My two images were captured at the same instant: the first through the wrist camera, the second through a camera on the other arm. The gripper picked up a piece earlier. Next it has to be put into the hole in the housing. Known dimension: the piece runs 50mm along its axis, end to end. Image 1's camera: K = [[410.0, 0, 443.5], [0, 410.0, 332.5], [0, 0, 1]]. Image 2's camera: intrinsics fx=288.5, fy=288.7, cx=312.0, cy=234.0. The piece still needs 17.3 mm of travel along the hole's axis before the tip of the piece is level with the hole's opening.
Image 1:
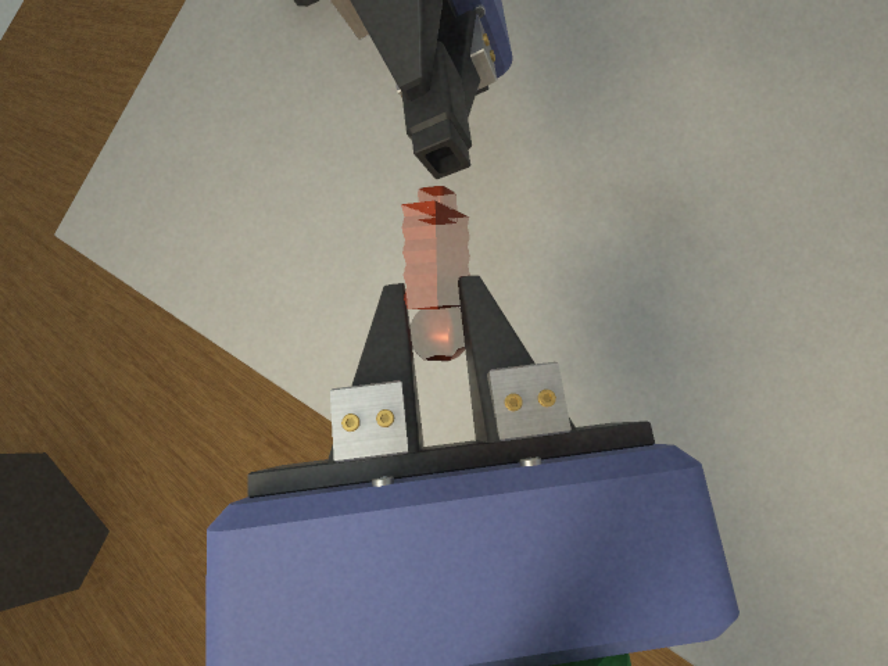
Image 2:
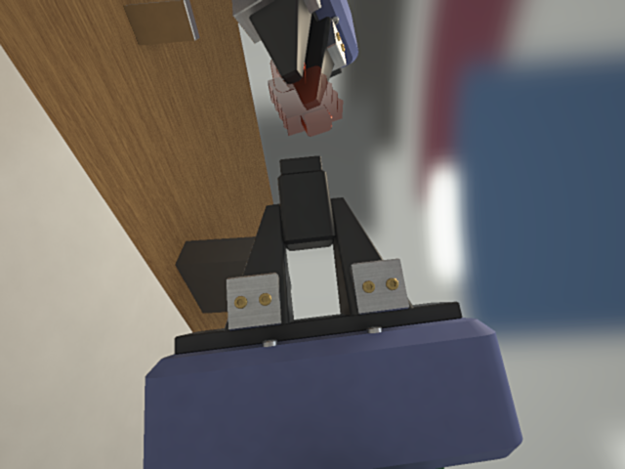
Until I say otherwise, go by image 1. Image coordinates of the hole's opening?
(443,160)

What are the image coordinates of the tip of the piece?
(437,191)

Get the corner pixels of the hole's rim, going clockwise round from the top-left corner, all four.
(423,155), (447,144), (462,165), (439,174)

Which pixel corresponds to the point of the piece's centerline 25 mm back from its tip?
(439,276)

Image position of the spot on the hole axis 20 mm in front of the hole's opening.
(451,215)

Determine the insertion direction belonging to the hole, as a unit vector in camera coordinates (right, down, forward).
[-0.12, -0.97, 0.23]

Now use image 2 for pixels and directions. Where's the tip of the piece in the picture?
(320,127)

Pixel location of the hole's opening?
(300,164)

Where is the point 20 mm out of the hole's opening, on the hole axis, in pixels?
(295,125)

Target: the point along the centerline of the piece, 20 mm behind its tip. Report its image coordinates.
(304,99)

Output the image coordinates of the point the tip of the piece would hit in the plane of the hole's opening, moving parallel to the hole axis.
(324,161)

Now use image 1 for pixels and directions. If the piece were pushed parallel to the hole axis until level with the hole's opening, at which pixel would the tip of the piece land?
(430,141)

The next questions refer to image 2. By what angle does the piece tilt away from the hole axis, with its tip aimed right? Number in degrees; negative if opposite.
16

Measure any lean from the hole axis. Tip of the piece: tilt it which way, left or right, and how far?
16° to the left

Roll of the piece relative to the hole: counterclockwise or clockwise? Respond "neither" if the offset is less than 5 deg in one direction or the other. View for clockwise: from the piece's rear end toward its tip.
neither

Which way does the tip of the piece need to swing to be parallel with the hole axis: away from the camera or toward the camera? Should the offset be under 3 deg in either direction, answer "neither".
Away

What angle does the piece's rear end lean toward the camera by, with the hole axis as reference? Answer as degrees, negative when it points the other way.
-12

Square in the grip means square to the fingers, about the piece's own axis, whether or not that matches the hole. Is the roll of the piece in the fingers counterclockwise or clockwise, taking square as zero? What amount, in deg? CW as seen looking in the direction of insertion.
Counterclockwise, 26 deg

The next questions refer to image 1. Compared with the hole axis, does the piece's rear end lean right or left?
Left
